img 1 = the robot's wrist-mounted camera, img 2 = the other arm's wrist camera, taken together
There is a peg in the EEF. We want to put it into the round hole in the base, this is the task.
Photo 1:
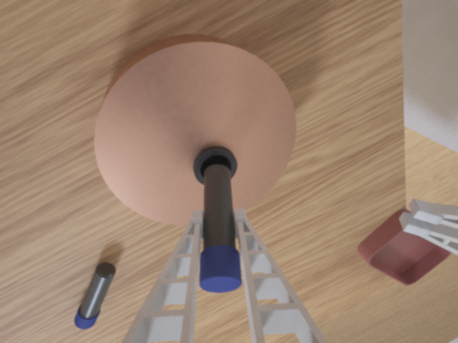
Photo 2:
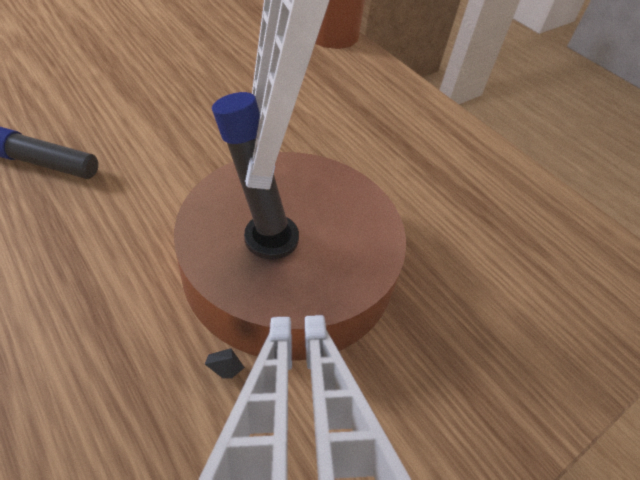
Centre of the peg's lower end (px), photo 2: [272, 227]
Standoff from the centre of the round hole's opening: 4.7 mm
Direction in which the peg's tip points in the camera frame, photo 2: [0.17, 0.74, 0.65]
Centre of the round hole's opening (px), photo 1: [216, 168]
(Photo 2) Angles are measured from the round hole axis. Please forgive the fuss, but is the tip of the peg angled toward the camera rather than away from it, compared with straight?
Yes
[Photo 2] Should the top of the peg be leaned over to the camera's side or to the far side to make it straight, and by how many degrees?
To the camera's side, 10 degrees.
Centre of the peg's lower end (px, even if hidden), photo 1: [217, 171]
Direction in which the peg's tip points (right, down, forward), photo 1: [-0.06, -0.71, 0.70]
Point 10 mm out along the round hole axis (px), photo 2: [272, 222]
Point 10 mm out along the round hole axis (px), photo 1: [219, 176]
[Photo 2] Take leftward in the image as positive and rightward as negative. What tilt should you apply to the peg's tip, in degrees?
15°
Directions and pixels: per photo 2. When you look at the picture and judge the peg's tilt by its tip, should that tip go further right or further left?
The tip should go further left.
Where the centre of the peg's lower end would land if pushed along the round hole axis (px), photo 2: [272, 232]
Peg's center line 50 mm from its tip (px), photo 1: [219, 230]
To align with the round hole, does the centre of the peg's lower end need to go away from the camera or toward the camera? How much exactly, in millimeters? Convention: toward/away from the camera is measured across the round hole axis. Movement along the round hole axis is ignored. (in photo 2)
Toward, 0.4 mm
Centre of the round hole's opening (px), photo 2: [271, 232]
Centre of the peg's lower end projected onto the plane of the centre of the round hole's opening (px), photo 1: [215, 168]
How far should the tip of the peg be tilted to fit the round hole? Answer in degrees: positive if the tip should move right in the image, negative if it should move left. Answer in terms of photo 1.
-16°
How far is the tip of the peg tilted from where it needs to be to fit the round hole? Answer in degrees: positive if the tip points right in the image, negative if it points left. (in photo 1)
+16°
